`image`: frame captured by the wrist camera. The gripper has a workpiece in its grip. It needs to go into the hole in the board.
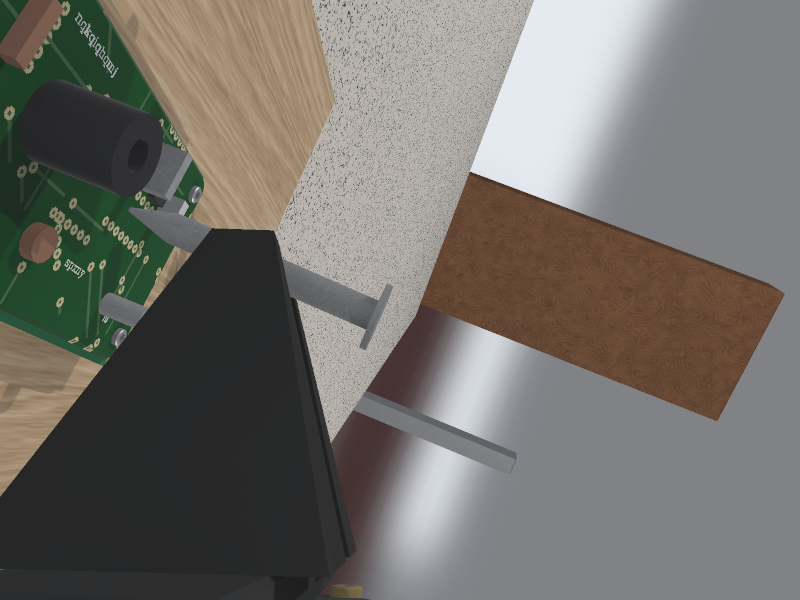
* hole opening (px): (138, 156)
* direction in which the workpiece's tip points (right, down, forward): [-0.92, -0.40, 0.01]
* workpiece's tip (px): (129, 209)

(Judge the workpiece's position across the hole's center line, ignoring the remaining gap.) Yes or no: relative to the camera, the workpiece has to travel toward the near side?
No
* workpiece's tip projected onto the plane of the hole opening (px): (116, 204)
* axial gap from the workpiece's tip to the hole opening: 2.2 mm
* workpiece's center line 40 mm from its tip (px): (376, 316)

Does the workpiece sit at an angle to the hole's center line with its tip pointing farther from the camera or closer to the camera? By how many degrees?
closer, 5°

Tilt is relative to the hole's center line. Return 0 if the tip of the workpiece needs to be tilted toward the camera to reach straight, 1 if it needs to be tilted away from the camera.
1

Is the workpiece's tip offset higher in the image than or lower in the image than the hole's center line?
lower

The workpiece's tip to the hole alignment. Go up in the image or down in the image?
up
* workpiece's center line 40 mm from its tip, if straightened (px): (377, 308)

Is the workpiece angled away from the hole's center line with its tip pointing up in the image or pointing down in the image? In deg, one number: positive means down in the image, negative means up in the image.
-2

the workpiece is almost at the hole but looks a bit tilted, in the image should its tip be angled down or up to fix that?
its tip should be angled down.
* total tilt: 5°
